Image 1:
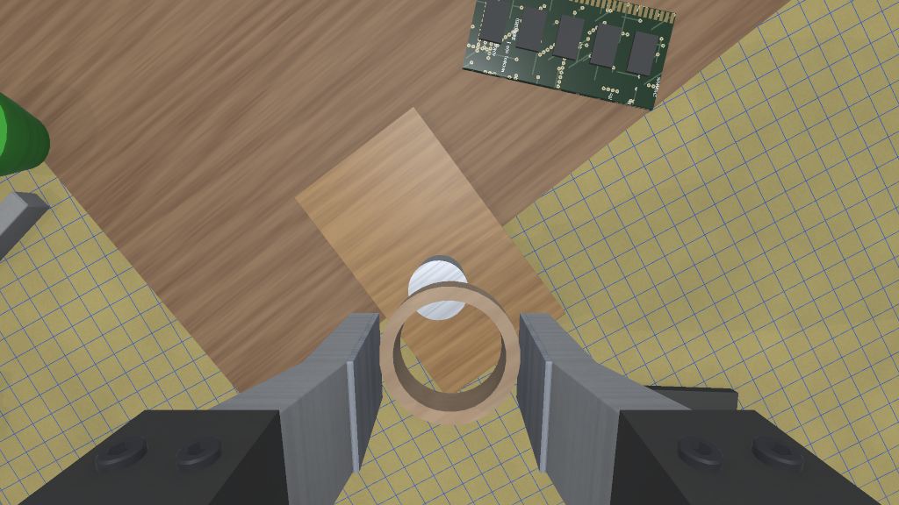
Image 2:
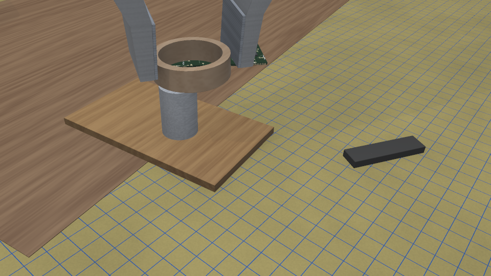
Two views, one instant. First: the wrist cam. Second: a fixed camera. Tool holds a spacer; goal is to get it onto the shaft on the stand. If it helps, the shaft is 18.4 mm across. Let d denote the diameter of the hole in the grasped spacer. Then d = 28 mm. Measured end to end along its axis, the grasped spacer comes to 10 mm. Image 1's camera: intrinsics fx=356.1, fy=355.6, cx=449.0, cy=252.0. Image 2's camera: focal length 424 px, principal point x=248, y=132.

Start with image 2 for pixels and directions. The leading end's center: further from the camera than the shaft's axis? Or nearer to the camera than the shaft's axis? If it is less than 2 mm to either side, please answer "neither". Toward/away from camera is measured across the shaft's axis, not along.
nearer
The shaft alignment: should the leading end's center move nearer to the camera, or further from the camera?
further
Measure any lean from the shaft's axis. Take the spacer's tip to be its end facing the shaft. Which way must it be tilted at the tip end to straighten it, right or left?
left
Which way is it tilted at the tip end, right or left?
right
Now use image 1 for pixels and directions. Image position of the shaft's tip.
x=438, y=290
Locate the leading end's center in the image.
x=450, y=343
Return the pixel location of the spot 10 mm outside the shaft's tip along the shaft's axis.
x=437, y=296
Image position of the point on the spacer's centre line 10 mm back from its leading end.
x=449, y=356
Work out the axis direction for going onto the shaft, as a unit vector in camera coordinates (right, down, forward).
[0.00, -0.06, 1.00]
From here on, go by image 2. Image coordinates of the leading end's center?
x=192, y=73
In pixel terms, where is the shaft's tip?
x=177, y=84
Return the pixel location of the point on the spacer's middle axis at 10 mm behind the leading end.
x=190, y=53
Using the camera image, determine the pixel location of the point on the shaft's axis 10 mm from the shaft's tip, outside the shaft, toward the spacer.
x=176, y=65
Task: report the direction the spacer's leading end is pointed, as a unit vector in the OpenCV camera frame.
[-0.01, 0.82, 0.58]
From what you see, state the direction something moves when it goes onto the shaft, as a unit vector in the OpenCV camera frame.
[-0.05, 0.82, 0.57]
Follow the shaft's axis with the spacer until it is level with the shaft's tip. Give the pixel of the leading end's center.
x=192, y=95
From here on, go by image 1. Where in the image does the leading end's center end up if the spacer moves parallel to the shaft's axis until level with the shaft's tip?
x=450, y=332
